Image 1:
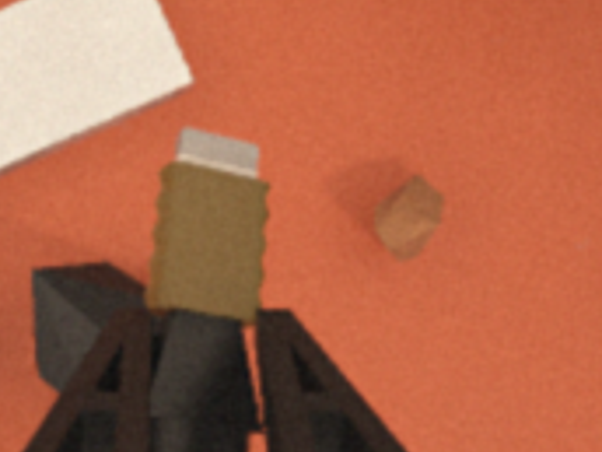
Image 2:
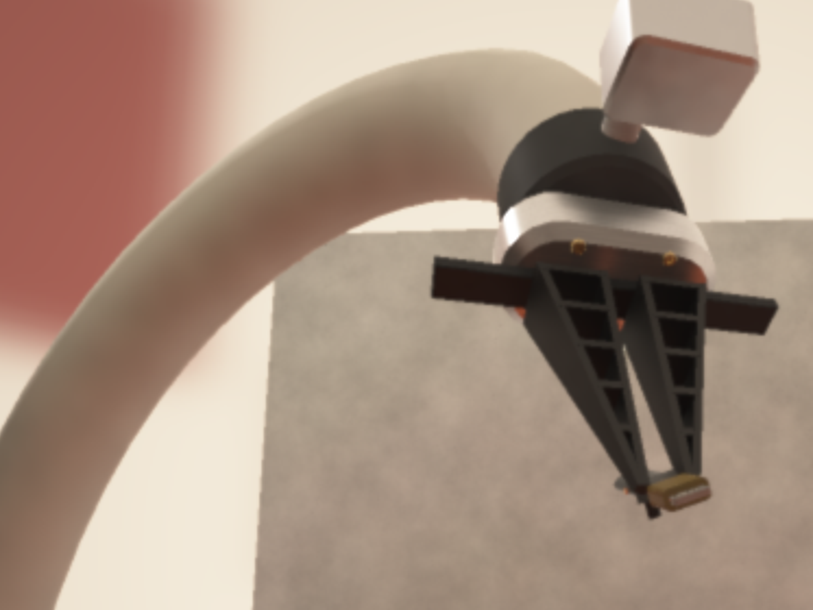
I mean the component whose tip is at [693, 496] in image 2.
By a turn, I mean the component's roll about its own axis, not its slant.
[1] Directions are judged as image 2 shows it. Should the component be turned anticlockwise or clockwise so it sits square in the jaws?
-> Clockwise
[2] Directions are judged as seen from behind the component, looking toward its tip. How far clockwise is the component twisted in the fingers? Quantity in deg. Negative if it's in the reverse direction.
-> 21
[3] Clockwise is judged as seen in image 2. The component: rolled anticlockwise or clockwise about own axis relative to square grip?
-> Anticlockwise
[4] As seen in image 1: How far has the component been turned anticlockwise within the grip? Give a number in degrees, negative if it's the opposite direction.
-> -21
